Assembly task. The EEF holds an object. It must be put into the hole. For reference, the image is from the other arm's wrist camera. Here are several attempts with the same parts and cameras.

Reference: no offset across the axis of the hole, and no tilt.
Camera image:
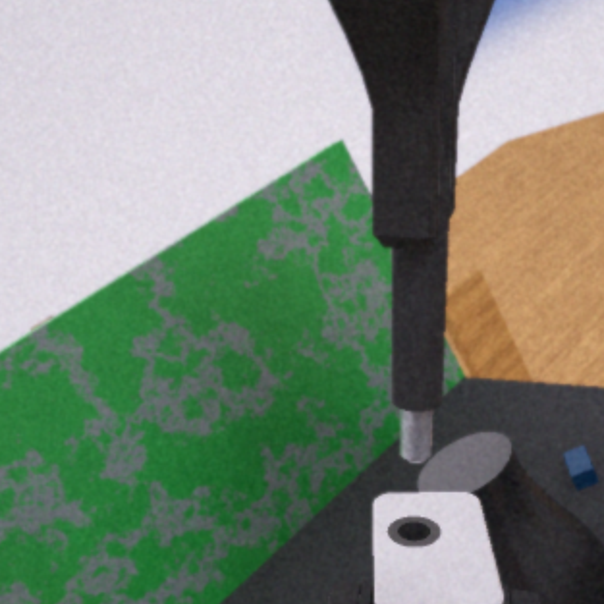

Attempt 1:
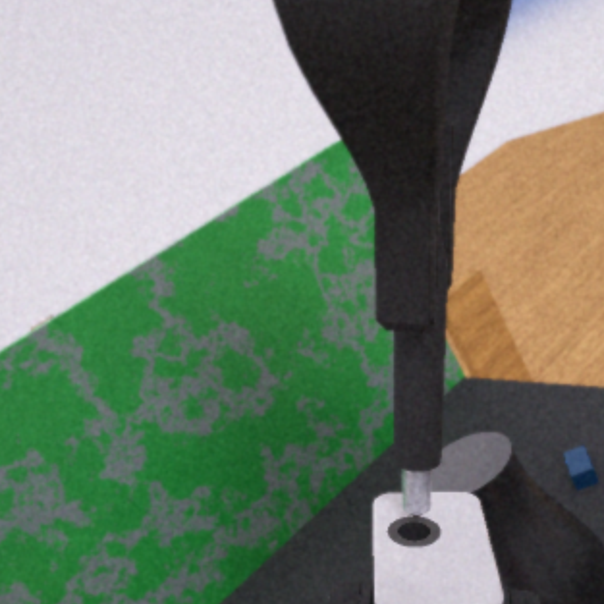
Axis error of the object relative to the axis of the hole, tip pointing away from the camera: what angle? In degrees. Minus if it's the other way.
1
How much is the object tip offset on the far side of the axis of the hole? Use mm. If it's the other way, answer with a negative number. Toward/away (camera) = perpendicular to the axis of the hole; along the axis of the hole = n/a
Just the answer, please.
2.9
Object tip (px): (416, 510)

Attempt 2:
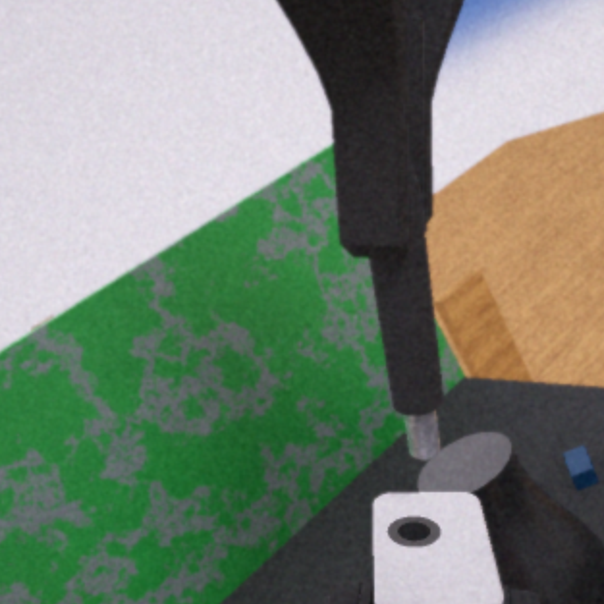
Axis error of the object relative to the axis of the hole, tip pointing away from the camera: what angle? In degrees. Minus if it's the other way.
9
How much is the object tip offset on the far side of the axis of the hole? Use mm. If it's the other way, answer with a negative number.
-0.3
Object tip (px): (425, 453)

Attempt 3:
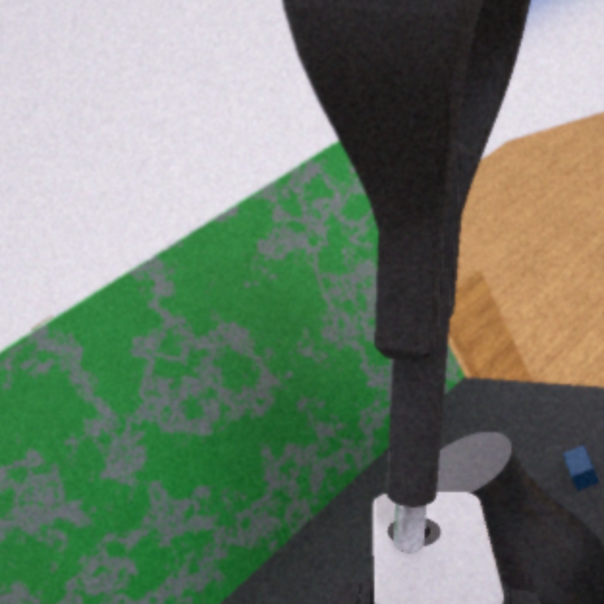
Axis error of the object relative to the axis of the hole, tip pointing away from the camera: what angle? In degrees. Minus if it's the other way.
-2
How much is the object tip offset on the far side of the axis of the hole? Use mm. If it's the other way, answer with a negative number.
-5.3
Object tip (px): (408, 547)

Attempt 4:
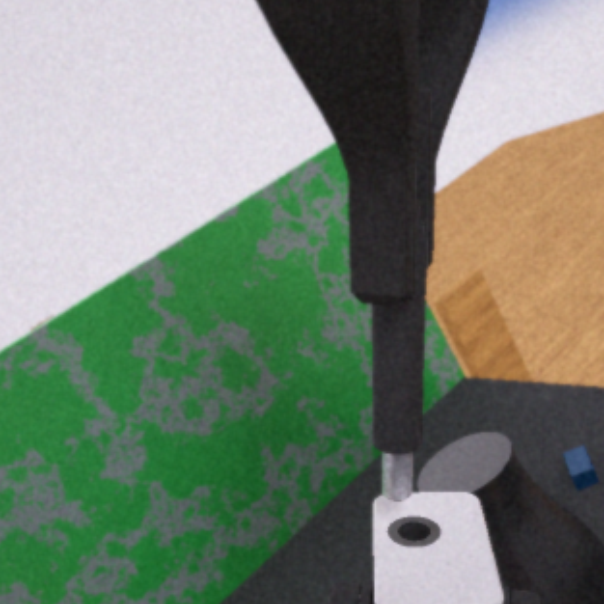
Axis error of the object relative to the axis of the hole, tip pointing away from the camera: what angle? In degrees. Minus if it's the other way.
0
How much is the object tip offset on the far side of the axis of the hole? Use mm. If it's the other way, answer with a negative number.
0.7
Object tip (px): (397, 495)

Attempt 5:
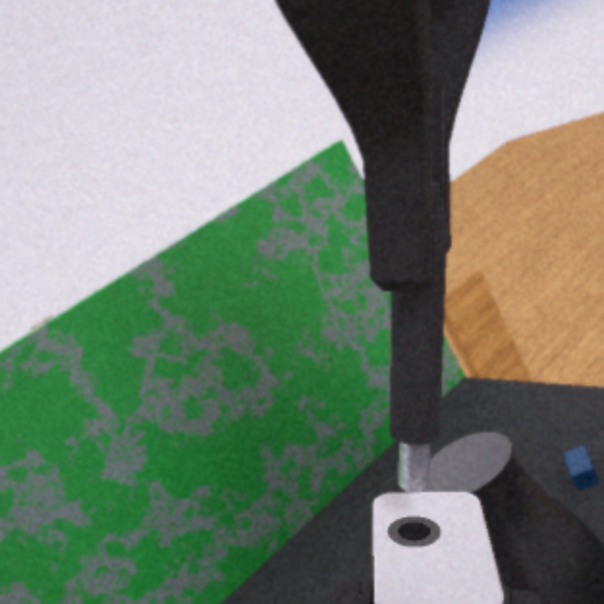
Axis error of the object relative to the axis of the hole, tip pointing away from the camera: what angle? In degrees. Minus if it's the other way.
0
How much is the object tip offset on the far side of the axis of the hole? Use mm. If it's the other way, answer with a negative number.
0.0
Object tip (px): (413, 487)

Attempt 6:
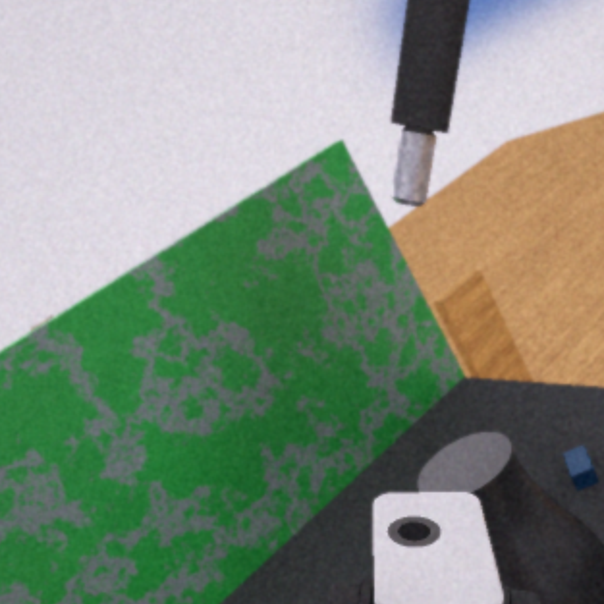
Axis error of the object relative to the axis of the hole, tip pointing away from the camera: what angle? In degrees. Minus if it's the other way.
-6
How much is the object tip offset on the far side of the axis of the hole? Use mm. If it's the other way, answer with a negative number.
1.7
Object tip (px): (407, 204)

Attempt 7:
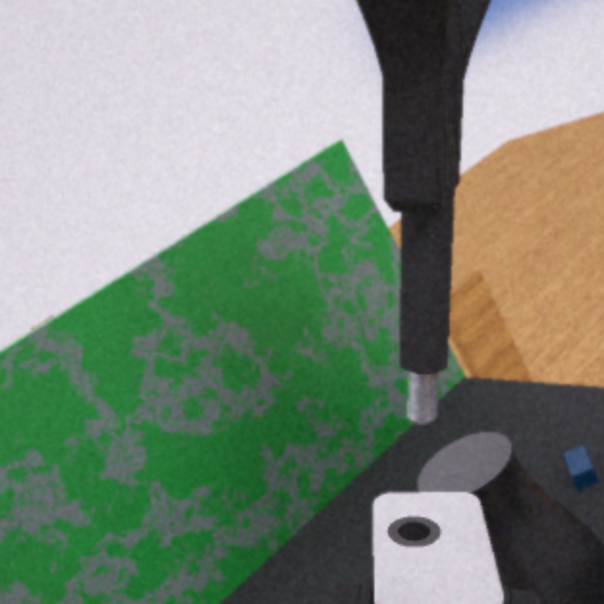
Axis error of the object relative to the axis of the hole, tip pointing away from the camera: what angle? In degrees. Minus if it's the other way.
0
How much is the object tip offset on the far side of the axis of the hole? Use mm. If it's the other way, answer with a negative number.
8.1
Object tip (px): (422, 419)
